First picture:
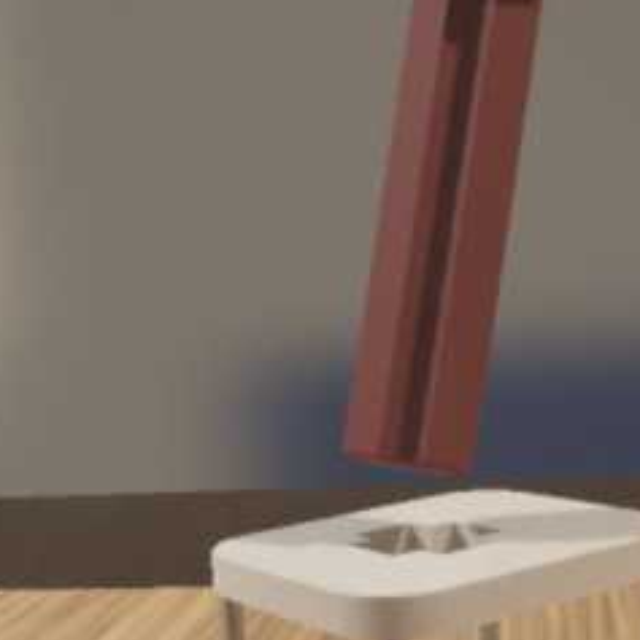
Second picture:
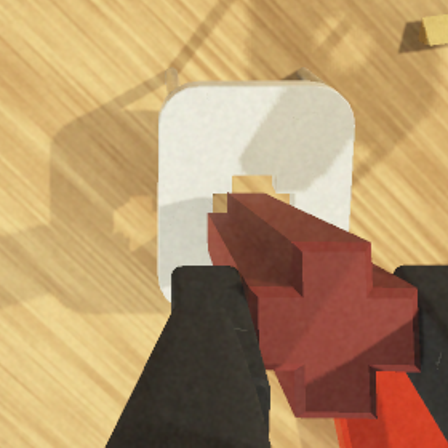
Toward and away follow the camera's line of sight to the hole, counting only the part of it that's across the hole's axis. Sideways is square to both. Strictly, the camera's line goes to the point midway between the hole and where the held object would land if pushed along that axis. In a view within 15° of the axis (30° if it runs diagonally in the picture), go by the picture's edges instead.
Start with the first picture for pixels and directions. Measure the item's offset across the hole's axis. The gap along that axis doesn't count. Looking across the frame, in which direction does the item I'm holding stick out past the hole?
To the left.
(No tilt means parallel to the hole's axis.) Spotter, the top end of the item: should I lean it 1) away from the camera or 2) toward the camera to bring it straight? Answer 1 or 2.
2
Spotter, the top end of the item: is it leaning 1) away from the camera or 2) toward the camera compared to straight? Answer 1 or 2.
1
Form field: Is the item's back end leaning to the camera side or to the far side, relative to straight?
The back end leans 12° to the far side.
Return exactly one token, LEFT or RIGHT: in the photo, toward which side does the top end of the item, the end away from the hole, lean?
RIGHT
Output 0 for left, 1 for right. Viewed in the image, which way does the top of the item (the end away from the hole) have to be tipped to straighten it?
0
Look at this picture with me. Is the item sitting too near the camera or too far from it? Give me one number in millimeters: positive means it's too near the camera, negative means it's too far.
-3 mm
